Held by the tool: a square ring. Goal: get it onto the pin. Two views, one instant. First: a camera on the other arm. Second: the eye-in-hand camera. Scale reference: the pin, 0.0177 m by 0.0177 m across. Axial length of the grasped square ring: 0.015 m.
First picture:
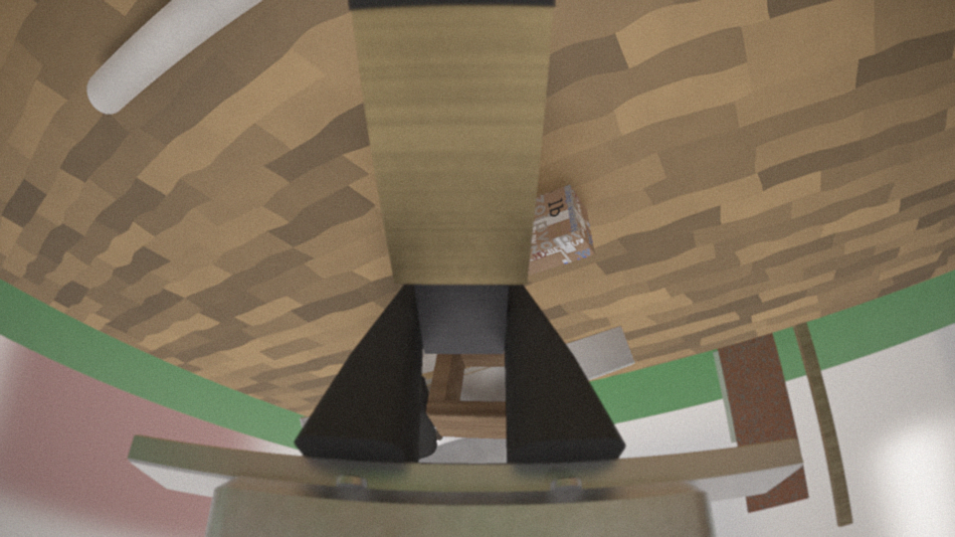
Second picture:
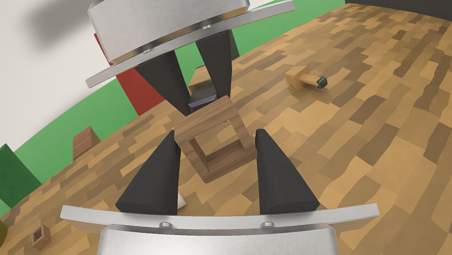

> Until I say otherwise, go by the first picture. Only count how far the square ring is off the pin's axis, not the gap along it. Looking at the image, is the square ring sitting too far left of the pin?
No

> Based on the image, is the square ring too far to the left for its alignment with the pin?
No

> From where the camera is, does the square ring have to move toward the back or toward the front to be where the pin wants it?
front

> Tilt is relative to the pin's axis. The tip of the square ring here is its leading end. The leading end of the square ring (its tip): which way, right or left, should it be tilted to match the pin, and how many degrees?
Right, 11°
